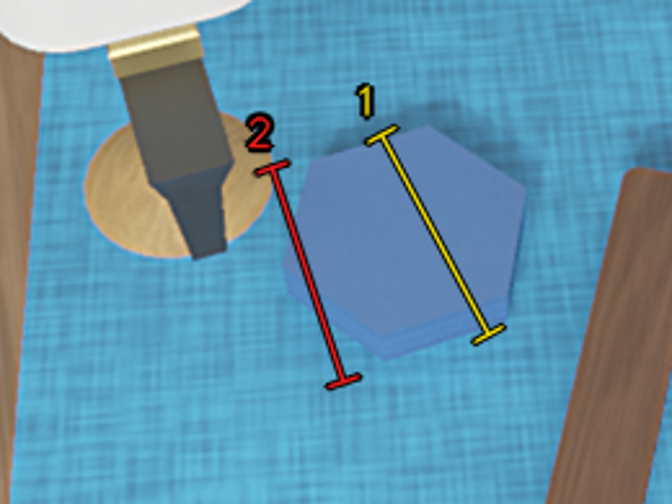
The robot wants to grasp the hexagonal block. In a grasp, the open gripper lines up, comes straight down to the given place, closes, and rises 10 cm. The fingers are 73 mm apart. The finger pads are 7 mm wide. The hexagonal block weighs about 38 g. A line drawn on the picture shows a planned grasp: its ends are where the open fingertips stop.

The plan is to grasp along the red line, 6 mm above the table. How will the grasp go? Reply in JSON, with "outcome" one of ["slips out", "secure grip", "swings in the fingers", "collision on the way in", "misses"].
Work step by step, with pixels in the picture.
Open fingertips: (272, 167) and (343, 381)
Way in: clear.
The fingers overlap it by 7 mm from their tips.
They meet a corner or a slope.
That's too steep for friction to hold.
Answer: {"outcome": "slips out"}
